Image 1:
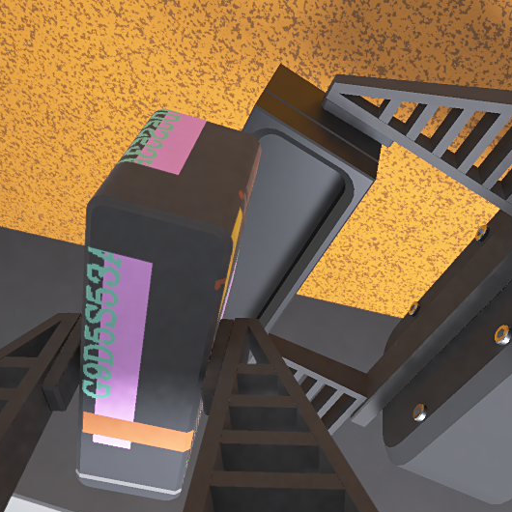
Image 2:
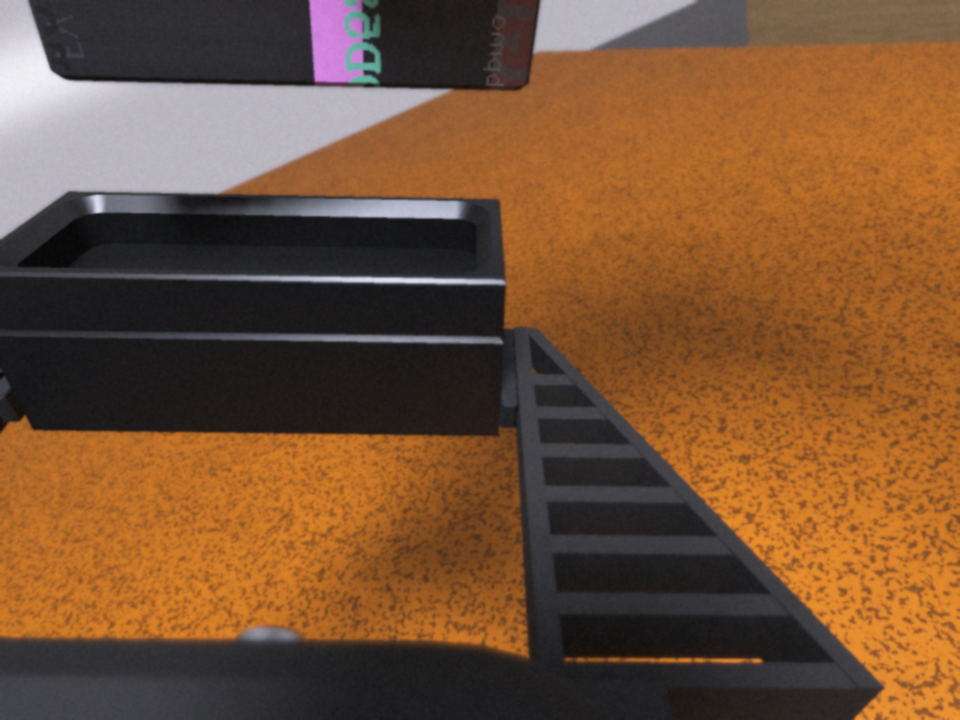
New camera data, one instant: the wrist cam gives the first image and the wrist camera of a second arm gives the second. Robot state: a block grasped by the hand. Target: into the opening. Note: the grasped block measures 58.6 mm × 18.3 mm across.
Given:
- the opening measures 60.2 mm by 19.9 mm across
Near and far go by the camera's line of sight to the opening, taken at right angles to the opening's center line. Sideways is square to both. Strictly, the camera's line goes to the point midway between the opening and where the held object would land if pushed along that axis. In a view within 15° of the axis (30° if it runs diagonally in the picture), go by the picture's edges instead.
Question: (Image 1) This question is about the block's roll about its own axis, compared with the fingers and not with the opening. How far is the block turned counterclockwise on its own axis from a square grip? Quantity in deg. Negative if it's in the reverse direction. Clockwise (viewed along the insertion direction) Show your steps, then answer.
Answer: Across its leading end, its midline runs from (142, 255) to (228, 277)
Square in the fingers, that would run from (143, 265) to (229, 267)
So it's rolled about 15° clockwise
Final answer: -15
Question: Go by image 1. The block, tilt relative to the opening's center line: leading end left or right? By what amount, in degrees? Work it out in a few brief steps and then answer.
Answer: Leading end at (186, 266)
30 mm back along its center line: (145, 369)
If it were straight, that would be at (127, 373)
The difference has a component of 15.3 px right
At about 6.71 px/mm, that's 15.3 / 6.71 = 2.3 mm
Its back end leans asin(2.3 / 30) = 4° that way, so its leading end points left
Final answer: 4 deg left
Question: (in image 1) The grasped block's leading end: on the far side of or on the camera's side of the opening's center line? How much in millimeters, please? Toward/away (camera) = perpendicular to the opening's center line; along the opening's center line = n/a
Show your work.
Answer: Image 1: leading end at (186, 266), opening at (245, 264)
Image 2: leading end at (308, 66), opening at (260, 230)
Let g be the gap along the axis, d the offset away from image 1's camera, and s the offset to the right in image 1
s ≈ -10.6 mm
In image 1 it looks 4.9 mm out along the axis: 0.6 g + 0.8 d + 0.05 s = 4.9
In image 2 it looks 20.7 mm out along the axis: 0.92 g + 0.12 d - 0.38 s = 20.7
Solving: g = 19.1 mm, d = -7.5 mm
Final answer: 7.5 mm to the camera's side
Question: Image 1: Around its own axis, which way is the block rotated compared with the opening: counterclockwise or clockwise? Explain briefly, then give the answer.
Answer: Across its leading end, its midline runs from (142, 255) to (228, 277)
Matched to the opening, that would run from (145, 246) to (225, 285)
So it's rolled about 14° counterclockwise
Final answer: counterclockwise
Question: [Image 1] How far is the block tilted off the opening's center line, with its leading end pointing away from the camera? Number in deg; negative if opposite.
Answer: 4
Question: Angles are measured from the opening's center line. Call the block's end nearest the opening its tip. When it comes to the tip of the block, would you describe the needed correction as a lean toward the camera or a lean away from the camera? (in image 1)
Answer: Toward
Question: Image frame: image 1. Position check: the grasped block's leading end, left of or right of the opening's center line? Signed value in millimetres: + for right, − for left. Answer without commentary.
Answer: -10.6
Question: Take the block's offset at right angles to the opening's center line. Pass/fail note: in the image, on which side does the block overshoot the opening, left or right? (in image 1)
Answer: Left
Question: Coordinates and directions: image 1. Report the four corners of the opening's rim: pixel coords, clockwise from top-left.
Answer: (263, 131), (350, 185), (231, 362), (160, 327)
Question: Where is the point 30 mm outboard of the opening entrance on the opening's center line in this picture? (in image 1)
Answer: (208, 351)
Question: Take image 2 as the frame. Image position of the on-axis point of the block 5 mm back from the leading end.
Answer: (306, 26)
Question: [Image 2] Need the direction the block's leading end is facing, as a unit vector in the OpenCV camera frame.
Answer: [-0.10, 0.76, 0.64]
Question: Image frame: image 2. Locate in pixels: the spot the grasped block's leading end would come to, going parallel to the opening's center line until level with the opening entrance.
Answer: (326, 201)
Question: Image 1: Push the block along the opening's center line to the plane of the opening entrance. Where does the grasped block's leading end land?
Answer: (213, 217)
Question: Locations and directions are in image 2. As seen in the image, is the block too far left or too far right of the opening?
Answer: Too far right
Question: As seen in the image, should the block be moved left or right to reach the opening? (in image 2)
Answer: Left
